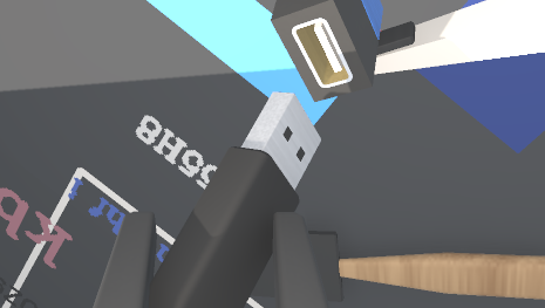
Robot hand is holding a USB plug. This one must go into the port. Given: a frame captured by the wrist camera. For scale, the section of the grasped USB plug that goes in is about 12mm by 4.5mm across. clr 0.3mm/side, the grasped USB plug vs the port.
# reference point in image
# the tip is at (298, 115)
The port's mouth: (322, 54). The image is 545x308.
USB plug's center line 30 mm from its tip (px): (214, 267)
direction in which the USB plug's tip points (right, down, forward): [0.46, -0.84, 0.27]
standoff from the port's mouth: 12.9 mm
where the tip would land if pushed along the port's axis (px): (309, 65)
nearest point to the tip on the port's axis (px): (312, 104)

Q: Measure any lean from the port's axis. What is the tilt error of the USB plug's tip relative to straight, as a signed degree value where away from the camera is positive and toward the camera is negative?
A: -16.2°

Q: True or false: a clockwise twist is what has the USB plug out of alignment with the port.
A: True

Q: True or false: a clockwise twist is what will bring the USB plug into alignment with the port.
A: False

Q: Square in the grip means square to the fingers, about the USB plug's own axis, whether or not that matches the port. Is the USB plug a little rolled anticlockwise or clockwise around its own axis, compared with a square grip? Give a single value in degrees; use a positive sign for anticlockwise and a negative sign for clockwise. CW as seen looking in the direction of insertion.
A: +31.8

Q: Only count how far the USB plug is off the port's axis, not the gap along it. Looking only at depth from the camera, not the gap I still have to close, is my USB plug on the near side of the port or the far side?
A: It's on the far side.

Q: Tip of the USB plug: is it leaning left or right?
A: Right.
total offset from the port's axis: 3.5 mm
